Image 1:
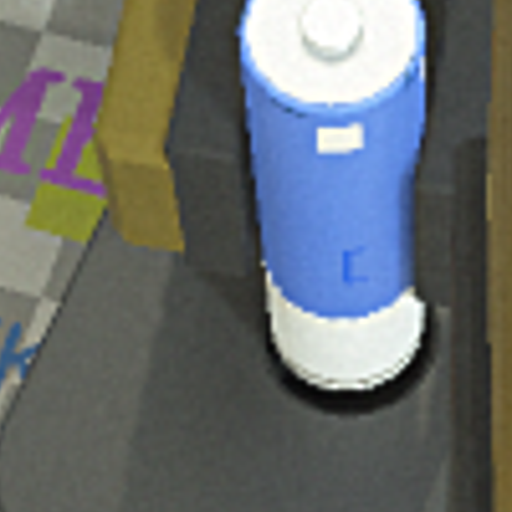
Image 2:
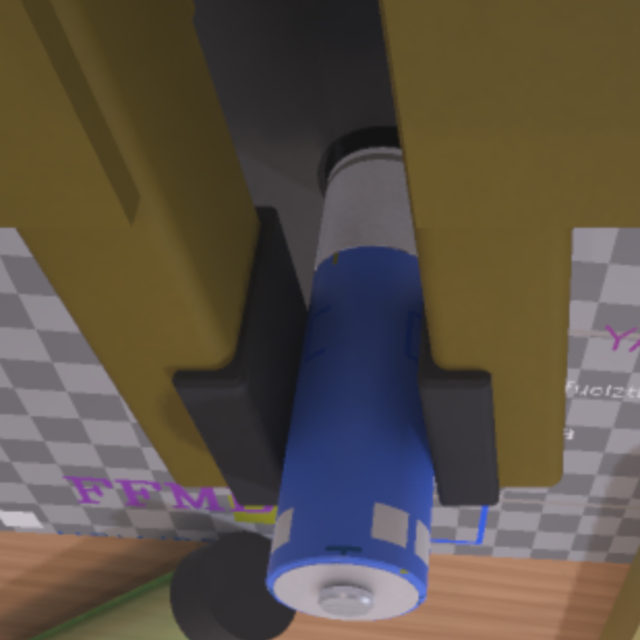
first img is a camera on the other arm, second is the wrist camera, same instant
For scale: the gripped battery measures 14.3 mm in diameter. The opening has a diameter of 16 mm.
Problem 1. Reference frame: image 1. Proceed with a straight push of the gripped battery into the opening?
Yes. It's lined up and straight, so push it straight in.
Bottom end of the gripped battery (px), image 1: (346, 322)
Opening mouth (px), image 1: (348, 332)
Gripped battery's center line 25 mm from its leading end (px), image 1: (340, 191)
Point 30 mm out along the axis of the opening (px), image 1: (340, 174)
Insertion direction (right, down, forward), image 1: [0.00, 0.29, 0.96]
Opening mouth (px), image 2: (393, 185)
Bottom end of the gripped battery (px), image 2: (390, 192)
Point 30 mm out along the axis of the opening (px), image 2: (370, 397)
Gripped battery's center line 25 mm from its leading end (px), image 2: (371, 367)
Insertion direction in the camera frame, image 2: [0.00, -0.85, 0.52]
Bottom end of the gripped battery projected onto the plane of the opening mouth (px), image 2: (391, 183)
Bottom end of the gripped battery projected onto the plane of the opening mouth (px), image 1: (347, 329)
